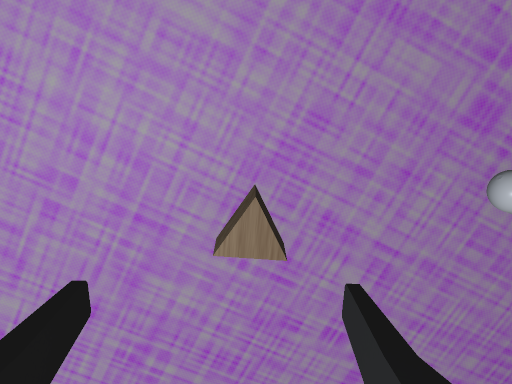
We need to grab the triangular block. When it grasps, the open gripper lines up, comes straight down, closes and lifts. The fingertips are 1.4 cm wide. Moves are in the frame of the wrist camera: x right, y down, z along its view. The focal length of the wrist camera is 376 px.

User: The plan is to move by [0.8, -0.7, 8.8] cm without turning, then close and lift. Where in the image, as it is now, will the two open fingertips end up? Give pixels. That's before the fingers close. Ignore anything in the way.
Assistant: [169, 242] and [322, 244]

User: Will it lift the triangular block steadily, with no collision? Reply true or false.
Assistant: true
